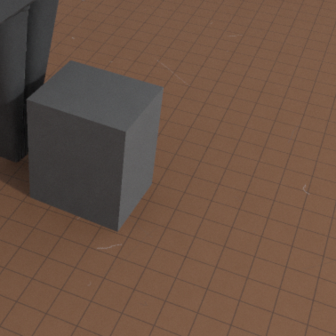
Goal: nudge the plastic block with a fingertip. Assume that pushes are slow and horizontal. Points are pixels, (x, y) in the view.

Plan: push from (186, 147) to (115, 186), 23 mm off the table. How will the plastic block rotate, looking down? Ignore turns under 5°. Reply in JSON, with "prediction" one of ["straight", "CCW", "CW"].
{"prediction": "CW"}
